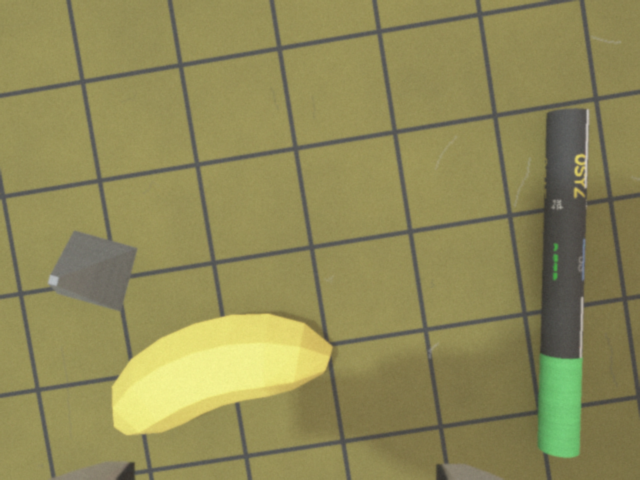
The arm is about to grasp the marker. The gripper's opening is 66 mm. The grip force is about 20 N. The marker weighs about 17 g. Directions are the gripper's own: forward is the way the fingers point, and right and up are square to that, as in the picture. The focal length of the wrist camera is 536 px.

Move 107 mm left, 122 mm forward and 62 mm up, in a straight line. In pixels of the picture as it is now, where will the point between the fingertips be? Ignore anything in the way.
(67, 210)

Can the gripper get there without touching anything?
No.
